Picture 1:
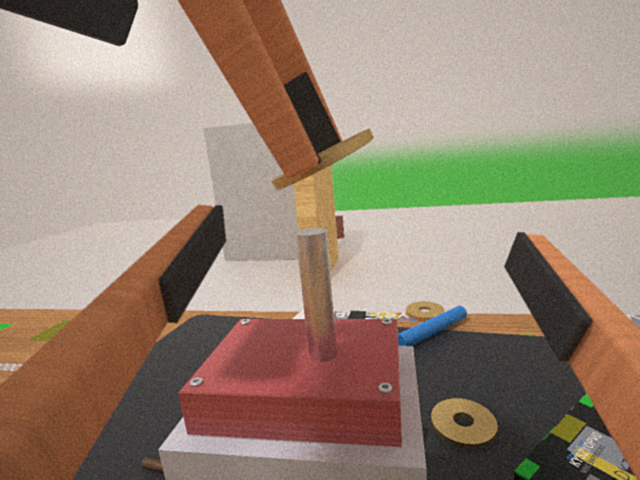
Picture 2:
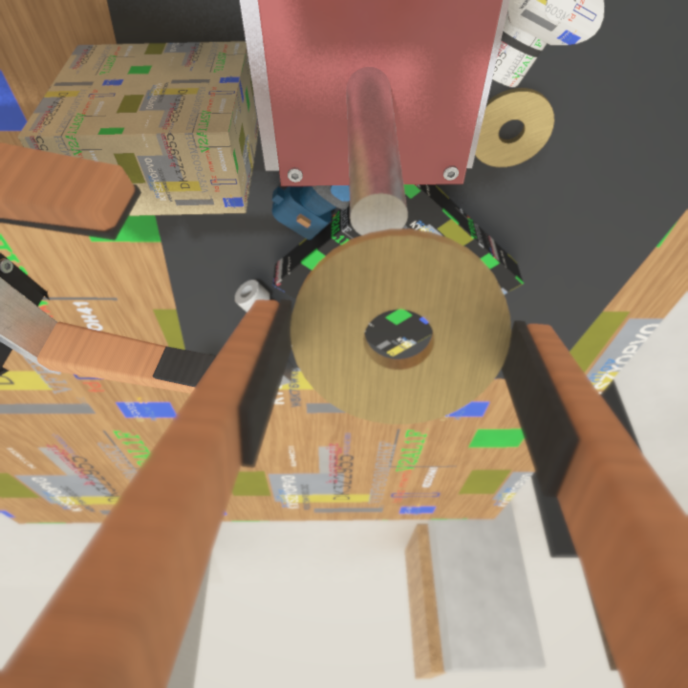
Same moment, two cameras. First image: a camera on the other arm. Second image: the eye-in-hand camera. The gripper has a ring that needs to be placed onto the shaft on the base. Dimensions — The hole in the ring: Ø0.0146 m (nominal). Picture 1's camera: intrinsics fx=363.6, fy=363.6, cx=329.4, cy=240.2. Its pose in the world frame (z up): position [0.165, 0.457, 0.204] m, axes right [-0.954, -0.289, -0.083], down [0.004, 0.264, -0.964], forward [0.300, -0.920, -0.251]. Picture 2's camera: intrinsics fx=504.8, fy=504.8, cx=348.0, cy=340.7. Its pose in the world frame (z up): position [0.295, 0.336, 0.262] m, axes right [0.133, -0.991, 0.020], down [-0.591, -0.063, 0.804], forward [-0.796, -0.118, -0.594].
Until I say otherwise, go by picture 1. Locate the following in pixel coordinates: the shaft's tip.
[310, 231]
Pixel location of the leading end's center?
[324, 164]
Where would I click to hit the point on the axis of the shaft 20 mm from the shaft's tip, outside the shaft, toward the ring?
[306, 184]
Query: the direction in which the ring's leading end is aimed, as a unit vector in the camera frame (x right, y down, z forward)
[0.46, 0.85, 0.25]
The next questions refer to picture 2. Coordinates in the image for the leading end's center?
[398, 330]
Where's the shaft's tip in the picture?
[378, 217]
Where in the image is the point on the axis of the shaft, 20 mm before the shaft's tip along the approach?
[384, 280]
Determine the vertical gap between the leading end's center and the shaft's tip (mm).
27 mm
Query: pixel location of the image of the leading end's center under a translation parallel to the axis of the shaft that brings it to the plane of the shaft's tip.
[389, 242]
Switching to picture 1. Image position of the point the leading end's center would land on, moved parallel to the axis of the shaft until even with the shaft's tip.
[329, 229]
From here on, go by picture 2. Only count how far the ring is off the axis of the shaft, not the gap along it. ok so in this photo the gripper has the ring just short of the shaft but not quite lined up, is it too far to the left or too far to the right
too far to the right
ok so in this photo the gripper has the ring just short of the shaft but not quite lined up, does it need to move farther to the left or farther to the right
farther to the left
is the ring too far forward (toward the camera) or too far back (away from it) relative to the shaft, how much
too far back, 8 mm
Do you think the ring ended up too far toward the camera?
No
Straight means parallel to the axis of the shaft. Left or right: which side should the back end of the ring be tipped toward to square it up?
Right
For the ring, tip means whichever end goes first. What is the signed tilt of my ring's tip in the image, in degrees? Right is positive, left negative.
2°
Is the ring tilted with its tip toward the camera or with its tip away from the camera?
It's tilted 23° with its tip away from the camera.
